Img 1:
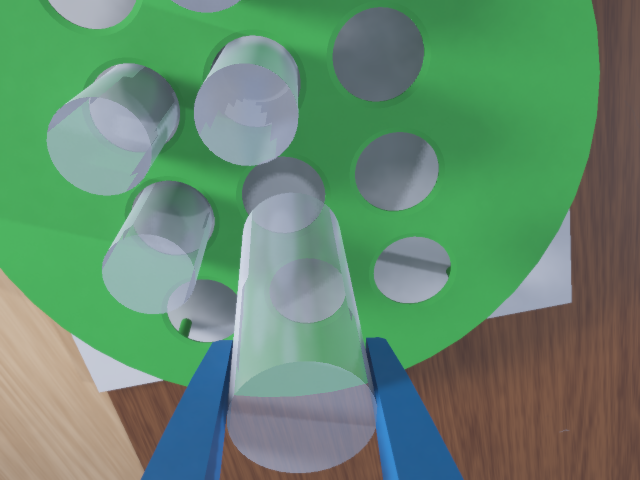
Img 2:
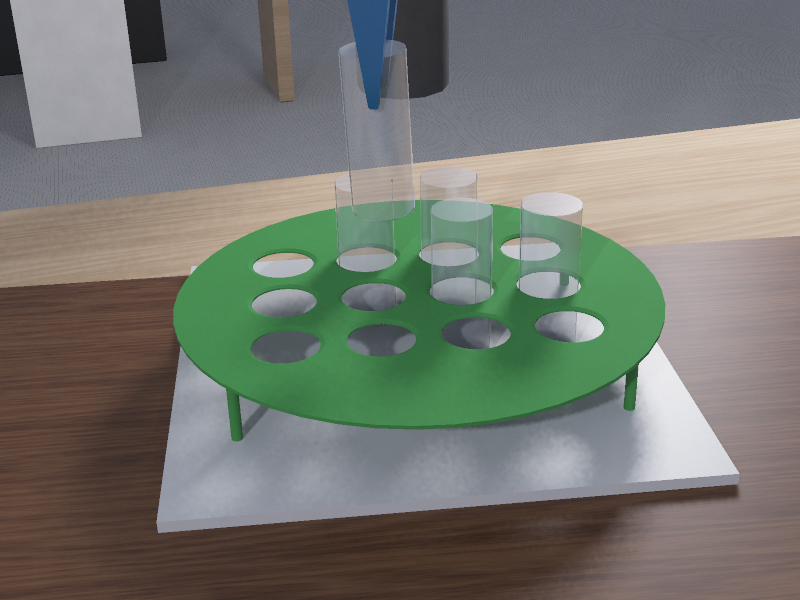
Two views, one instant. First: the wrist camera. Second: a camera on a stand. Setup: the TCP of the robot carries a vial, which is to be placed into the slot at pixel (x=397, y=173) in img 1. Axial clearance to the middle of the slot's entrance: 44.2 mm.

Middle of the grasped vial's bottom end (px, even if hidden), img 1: [291, 235]
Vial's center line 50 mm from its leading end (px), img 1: [298, 343]
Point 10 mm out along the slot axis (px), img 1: [401, 184]
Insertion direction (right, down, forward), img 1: [-0.04, -0.45, 0.89]
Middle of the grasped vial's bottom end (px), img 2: [383, 209]
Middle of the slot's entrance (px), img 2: [381, 337]
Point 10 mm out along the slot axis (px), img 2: [380, 317]
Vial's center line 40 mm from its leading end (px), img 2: [377, 123]
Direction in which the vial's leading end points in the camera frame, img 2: [0.06, 0.87, 0.48]
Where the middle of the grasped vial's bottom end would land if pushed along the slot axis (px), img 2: [386, 298]
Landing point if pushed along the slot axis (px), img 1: [292, 180]
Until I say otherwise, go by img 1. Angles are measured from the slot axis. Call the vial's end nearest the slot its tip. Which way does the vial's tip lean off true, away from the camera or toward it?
Toward
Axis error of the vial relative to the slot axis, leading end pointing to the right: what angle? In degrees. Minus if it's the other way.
-1
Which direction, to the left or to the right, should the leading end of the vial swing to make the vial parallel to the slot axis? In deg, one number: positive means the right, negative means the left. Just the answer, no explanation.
1
